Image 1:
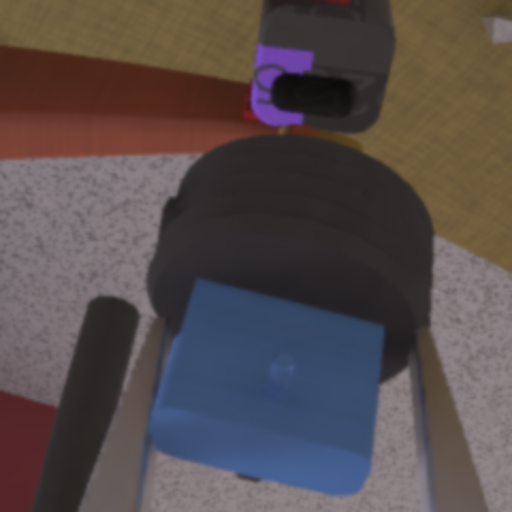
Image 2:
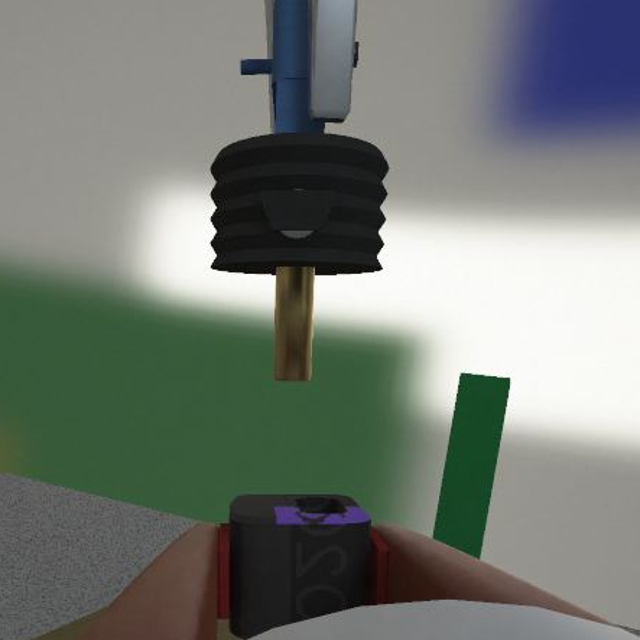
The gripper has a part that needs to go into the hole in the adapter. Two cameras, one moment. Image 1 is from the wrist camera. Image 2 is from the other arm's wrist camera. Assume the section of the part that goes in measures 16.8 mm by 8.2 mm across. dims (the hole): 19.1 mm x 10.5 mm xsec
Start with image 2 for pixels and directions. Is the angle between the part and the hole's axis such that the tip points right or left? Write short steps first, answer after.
Tip at (291, 377)
50 mm back along its center line: (299, 140)
If it were straight, that would be at (293, 149)
The difference has a component of 6.5 px right
At about 4.67 px/mm, that's 6.5 / 4.67 = 1.4 mm
Its back end leans asin(1.4 / 50) = 2° that way, so its tip points left
So: Left
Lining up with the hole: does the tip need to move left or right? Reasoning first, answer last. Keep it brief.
Tip at (291, 377), hole at (320, 505)
Gap along the axis ≈ 29.3 mm
Pushed straight in, it lands at (291, 504)
Its miss has a component of 29.3 px left
Scale that way ≈ 4.38 px/mm
Offset = 29.3 / 4.38 = 6.7 mm
So: Right
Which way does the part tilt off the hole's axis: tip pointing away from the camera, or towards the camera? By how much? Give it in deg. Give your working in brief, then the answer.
If it were straight, the part would be seen about 91° from end-on
It's seen about 84° from end-on
Its back end leans 91 - 84 = 7° towards the camera, so its tip points away from the camera
So: Away, 7°
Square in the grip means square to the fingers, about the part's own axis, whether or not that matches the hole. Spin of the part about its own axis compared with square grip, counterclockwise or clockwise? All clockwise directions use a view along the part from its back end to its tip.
Clockwise
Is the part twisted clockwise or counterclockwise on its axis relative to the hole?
Clockwise
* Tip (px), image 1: (320, 147)
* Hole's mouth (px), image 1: (313, 95)
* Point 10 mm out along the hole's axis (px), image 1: (313, 120)
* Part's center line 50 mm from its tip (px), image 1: (281, 341)
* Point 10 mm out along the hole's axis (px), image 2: (320, 462)
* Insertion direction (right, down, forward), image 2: [0.00, 1.00, 0.08]
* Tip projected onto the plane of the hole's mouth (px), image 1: (320, 69)
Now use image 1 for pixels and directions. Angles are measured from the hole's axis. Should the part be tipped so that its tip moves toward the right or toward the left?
Its tip should move toward the left.
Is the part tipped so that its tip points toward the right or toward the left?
Its tip points toward the right.
